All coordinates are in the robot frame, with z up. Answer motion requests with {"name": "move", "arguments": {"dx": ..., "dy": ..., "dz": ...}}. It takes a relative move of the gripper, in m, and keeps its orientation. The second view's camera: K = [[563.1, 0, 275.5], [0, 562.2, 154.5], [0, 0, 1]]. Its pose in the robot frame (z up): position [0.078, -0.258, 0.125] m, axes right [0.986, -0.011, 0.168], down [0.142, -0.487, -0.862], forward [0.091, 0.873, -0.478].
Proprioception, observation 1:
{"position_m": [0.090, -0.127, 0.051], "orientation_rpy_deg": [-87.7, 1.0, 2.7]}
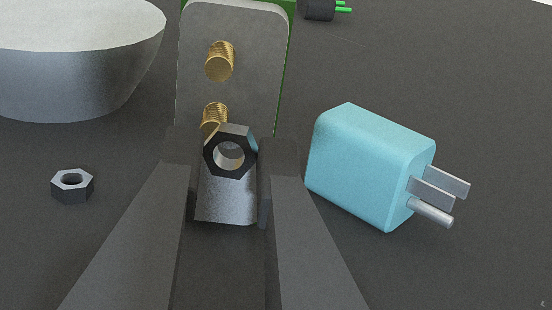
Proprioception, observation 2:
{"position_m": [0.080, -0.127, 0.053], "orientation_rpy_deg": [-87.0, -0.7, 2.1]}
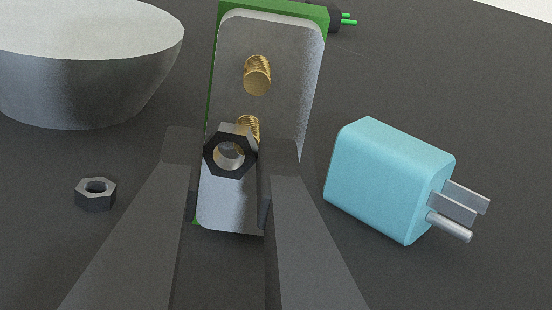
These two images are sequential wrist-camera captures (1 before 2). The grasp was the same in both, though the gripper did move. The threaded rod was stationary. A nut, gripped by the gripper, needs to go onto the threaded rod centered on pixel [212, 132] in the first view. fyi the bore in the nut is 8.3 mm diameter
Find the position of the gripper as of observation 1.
[0.090, -0.127, 0.051]

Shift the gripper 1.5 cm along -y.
{"name": "move", "arguments": {"dx": 0.000, "dy": -0.015, "dz": 0.000}}
